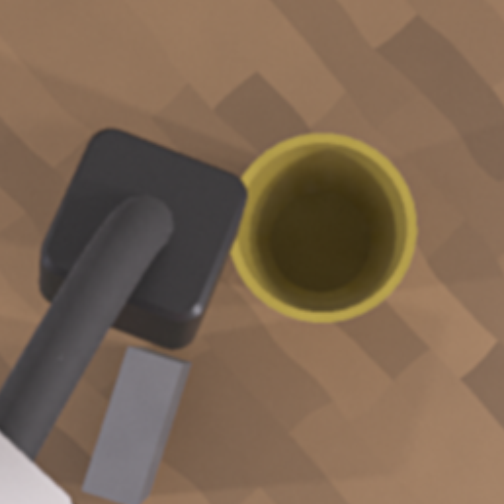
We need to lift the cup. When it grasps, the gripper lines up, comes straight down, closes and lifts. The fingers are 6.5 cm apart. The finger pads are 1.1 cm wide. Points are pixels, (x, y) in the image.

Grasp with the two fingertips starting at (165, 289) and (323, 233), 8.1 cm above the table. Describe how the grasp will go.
It's held firmly, and lifts cleanly.
